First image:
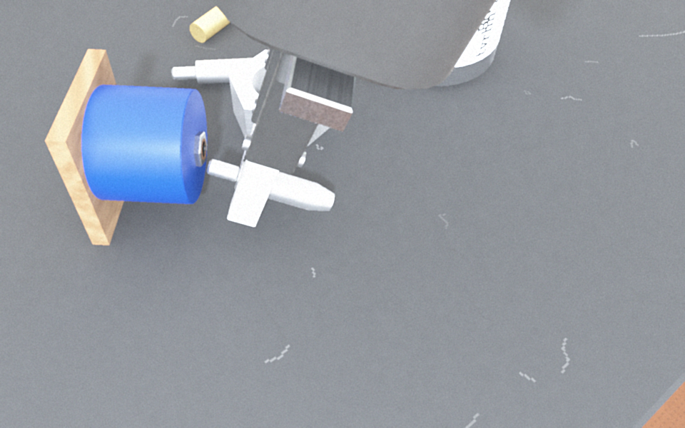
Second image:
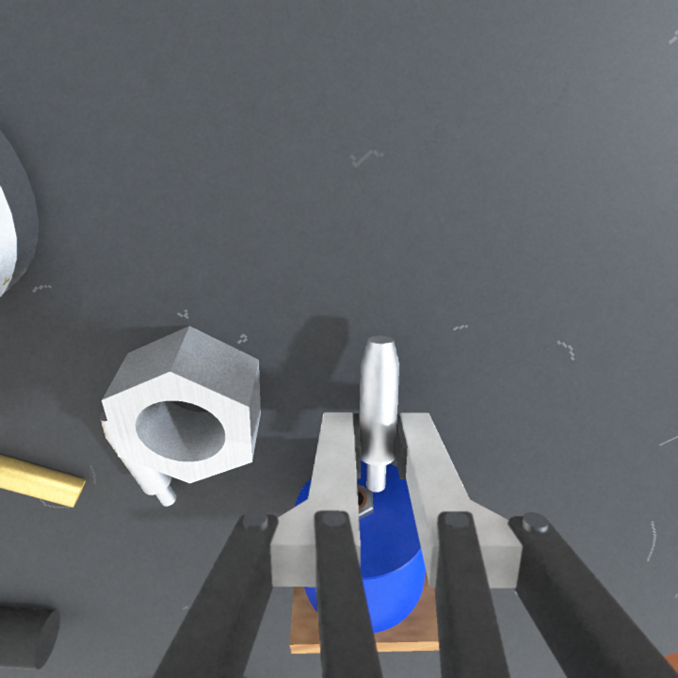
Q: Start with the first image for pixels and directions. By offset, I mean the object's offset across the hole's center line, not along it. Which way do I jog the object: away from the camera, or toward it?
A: away
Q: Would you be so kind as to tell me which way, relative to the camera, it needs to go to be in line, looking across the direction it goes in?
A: Away from the camera
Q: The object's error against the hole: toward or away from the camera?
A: Toward
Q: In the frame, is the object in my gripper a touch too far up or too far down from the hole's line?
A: down
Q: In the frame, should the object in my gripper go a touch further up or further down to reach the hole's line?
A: up
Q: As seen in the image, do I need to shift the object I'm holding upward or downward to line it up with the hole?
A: upward
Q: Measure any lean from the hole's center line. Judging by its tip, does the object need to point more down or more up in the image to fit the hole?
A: down
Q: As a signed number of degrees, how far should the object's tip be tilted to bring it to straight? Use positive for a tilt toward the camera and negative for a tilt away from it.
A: -11°
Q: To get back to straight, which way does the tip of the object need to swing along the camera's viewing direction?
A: Away from the camera
